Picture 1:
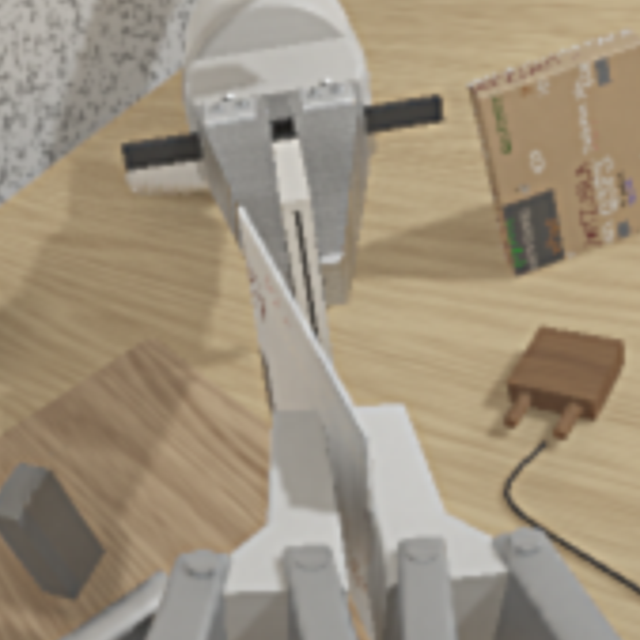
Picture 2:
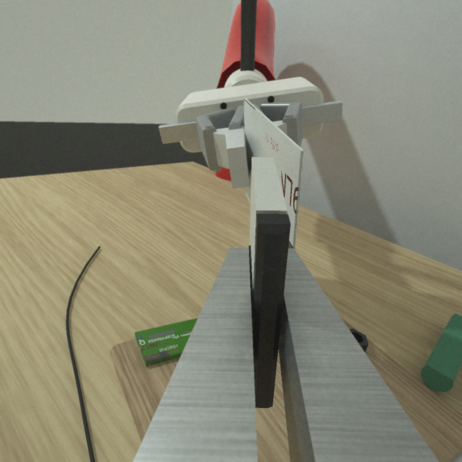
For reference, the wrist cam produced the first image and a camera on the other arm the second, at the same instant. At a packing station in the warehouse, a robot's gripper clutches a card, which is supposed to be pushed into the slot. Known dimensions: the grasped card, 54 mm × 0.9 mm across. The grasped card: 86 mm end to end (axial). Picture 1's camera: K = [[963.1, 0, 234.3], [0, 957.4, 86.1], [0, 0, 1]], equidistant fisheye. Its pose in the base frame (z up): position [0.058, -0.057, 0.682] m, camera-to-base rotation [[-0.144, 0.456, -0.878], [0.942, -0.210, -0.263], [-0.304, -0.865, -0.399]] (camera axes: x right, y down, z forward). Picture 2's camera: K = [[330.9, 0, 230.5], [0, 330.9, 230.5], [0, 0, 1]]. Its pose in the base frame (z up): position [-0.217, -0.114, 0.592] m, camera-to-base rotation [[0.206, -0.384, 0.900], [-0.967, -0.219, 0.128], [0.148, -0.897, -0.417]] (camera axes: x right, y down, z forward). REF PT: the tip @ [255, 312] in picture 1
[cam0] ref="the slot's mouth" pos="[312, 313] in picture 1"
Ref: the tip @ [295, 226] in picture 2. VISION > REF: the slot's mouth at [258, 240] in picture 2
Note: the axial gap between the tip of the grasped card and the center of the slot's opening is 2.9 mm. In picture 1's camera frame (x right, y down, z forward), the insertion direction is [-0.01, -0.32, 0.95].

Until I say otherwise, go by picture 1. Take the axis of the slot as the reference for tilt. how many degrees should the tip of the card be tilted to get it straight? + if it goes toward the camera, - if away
+2°

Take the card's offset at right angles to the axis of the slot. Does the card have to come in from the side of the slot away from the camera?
No

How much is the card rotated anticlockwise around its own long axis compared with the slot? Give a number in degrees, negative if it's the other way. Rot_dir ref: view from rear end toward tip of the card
-2

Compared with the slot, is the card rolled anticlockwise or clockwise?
Clockwise

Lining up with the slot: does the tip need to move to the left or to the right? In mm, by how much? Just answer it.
12.9 mm right

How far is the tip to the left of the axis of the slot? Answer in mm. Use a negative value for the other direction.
12.9

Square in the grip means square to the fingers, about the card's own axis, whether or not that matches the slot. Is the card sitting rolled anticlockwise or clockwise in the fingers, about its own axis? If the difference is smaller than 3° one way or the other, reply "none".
Anticlockwise
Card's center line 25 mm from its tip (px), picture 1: [282, 369]
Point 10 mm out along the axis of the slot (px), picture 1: [316, 336]
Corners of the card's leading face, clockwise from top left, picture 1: [238, 213], [242, 212], [271, 401], [267, 402]
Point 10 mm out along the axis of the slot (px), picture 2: [257, 226]
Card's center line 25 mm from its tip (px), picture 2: [275, 195]
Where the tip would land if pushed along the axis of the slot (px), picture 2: [297, 230]
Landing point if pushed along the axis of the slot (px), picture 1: [255, 306]
